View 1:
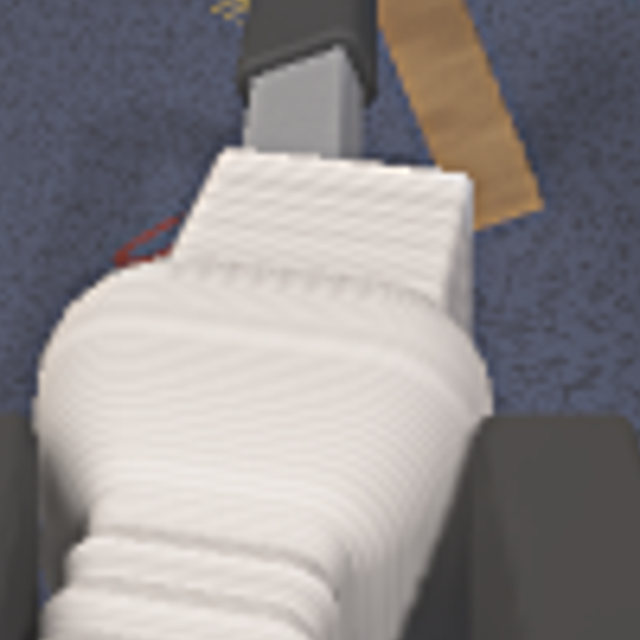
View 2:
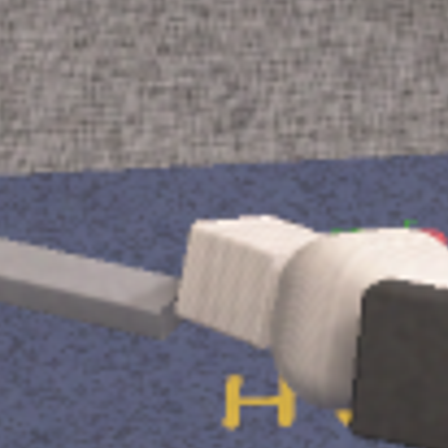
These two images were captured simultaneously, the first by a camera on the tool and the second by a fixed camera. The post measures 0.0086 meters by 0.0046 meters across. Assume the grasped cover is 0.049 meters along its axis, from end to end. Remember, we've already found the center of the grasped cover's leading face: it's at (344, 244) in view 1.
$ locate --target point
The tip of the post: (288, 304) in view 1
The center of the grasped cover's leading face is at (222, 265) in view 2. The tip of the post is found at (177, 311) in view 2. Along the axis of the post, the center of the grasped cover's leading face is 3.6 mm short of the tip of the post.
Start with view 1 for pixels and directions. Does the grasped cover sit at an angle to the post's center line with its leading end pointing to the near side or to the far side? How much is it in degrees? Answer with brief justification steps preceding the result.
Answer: If it were straight, the grasped cover would be seen about 27° from end-on
It's seen about 33° from end-on
Its back end leans 33 - 27 = 6° to the far side, so its leading end points to the near side
Final answer: 6 deg to the near side
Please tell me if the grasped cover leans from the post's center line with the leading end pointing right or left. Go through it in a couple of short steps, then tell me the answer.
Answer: Leading end at (344, 244)
30 mm back along its center line: (235, 566)
If it were straight, that would be at (336, 535)
The difference has a component of 99.5 px left
At about 20.29 px/mm, that's 99.5 / 20.29 = 4.9 mm
Its back end leans asin(4.9 / 30) = 9° that way, so its leading end points right
Final answer: Right
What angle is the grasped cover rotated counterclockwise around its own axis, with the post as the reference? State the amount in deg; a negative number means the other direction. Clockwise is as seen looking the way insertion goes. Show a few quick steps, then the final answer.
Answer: Across its leading end, its midline runs from (221, 230) to (471, 259)
Matched to the post, that would run from (230, 272) to (463, 215)
So it's rolled about 22° clockwise
Final answer: -22
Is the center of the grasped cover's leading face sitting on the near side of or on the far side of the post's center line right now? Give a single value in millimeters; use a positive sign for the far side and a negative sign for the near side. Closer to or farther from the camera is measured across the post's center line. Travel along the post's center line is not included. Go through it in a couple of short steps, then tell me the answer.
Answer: View 1: leading end at (344, 244), post at (288, 304)
View 2: leading end at (222, 265), post at (177, 311)
Let g be the gap along the axis, d the offset away from view 1's camera, and s the offset to the right in view 1
s ≈ 3.5 mm
In view 1 it looks -4.0 mm out along the axis: 0.49 g + 0.87 d - 0.02 s = -4.0
In view 2 it looks 4.2 mm out along the axis: 0.88 g + 0.09 d + 0.46 s = 4.2
Solving: g = 3.6 mm, d = -6.6 mm
Final answer: -6.6
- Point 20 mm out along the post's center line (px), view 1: (273, 481)
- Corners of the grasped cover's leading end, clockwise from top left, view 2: (190, 222), (270, 214), (253, 306), (172, 316)
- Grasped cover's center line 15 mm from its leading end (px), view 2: (314, 299)
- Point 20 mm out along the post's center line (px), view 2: (316, 343)
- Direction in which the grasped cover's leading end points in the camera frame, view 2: [-0.74, -0.29, 0.61]
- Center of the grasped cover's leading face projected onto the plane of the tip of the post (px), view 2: (197, 259)
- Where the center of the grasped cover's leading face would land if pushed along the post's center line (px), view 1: (345, 219)
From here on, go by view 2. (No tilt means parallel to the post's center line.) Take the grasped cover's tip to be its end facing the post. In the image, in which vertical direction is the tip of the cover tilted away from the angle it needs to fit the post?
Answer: Up
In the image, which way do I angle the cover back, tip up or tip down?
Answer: Tip down
